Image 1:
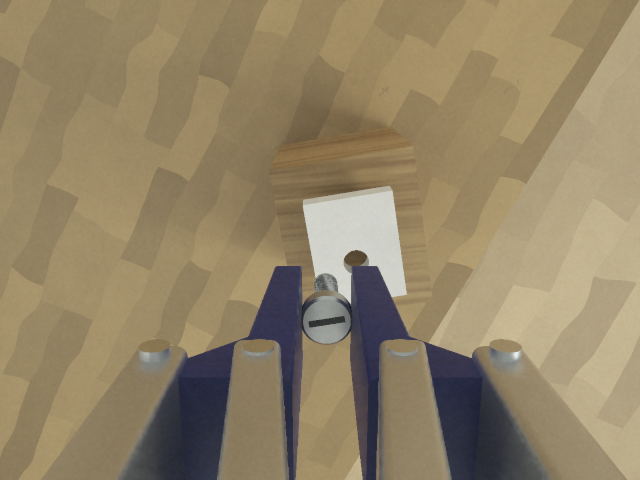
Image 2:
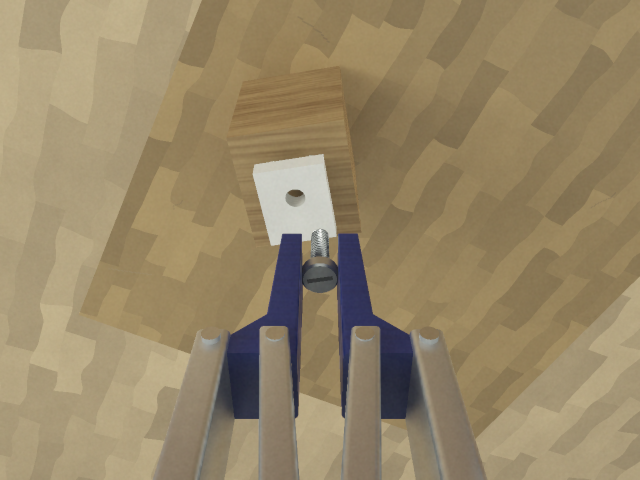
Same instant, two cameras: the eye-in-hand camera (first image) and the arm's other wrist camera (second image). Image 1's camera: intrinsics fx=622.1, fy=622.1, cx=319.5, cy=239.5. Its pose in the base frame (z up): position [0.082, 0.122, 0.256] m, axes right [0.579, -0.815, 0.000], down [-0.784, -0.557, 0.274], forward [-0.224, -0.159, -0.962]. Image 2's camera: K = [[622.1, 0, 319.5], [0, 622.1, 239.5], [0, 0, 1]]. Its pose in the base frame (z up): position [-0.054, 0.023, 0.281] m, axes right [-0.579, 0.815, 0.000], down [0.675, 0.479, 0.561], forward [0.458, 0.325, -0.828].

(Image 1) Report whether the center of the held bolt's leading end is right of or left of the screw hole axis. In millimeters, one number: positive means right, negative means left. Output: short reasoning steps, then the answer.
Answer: Tip at (325, 283), screw hole at (356, 262)
Gap along the axis ≈ 22.0 mm
Pushed straight in, it lands at (325, 257)
Its miss has a component of 30.4 px left
Scale that way ≈ 3.51 px/mm
Offset = 30.4 / 3.51 = 8.7 mm
=> -8.7
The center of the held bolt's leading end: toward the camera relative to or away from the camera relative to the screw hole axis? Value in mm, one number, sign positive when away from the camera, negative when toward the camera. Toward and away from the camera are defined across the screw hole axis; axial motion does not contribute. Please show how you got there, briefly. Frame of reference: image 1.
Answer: Image 1: tip at (325, 283), screw hole at (356, 262)
Image 2: tip at (320, 235), screw hole at (295, 198)
Let g be the gap along the axis, d the offset away from image 1's camera, and s the offset to the right in image 1
s ≈ -8.7 mm
In image 1 it looks 3.9 mm out along the axis: 0.31 g + 0.95 d + 0.07 s = 3.9
In image 2 it looks 11.9 mm out along the axis: 0.51 g - 0.85 d + 0.16 s = 11.9
Solving: g = 22.0 mm, d = -2.4 mm
=> -2.4
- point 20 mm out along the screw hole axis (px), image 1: (360, 286)
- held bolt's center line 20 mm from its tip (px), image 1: (326, 314)
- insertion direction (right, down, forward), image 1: [0.00, -0.27, 0.96]
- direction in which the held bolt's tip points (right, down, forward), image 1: [0.00, -0.27, 0.96]
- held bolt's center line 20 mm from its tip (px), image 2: (320, 271)
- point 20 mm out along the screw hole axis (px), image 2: (293, 228)
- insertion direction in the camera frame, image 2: [0.00, -0.56, 0.83]
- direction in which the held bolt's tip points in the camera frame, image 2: [0.00, -0.56, 0.83]
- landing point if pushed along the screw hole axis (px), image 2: (320, 201)
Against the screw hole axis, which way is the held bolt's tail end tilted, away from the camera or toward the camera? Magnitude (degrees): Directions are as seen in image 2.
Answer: 0°
